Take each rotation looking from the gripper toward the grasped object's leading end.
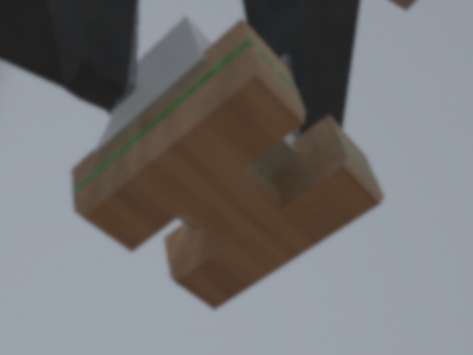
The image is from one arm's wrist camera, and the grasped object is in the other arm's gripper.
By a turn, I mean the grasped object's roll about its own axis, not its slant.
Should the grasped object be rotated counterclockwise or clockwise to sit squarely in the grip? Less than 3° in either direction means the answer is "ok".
clockwise

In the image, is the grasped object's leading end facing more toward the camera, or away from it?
toward
